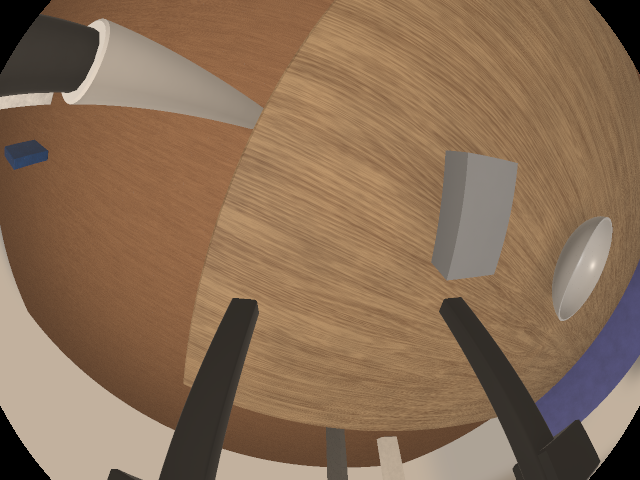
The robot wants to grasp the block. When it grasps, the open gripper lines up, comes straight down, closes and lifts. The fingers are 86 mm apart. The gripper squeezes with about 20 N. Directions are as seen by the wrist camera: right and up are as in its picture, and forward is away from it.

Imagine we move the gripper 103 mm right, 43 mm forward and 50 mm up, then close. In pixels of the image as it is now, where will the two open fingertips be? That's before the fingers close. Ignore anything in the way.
(432, 209) and (512, 218)

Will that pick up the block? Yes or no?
Yes
